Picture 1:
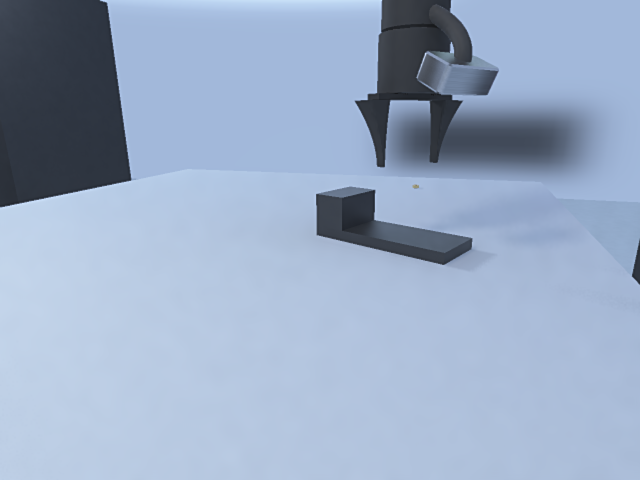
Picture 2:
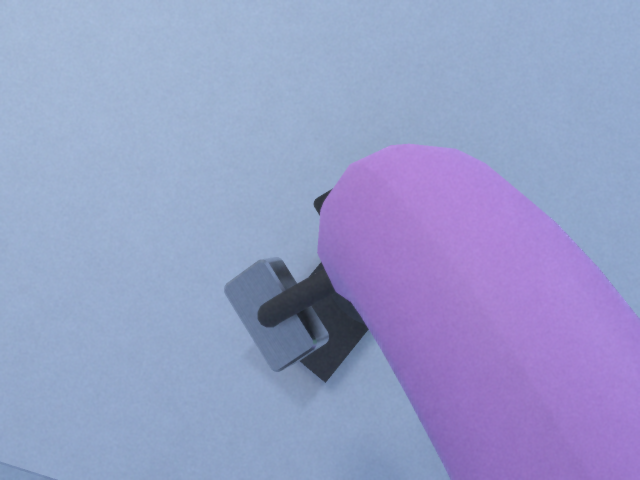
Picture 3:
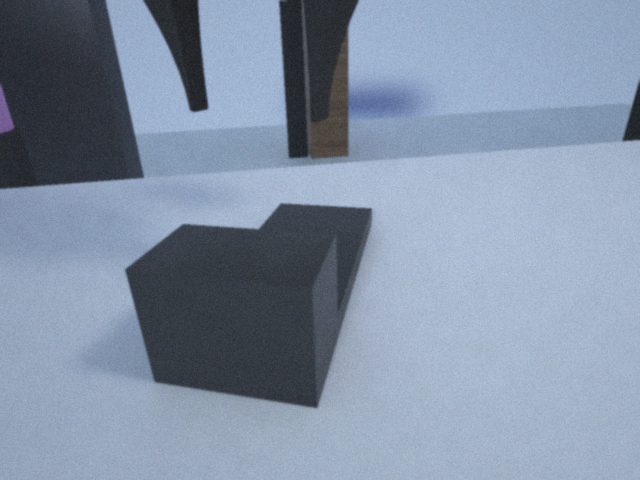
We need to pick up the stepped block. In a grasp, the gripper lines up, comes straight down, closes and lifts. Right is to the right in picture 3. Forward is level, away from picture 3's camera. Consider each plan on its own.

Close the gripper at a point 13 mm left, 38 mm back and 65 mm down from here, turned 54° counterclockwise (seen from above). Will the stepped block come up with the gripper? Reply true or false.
false

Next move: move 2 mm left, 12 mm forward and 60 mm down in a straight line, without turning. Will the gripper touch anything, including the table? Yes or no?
No
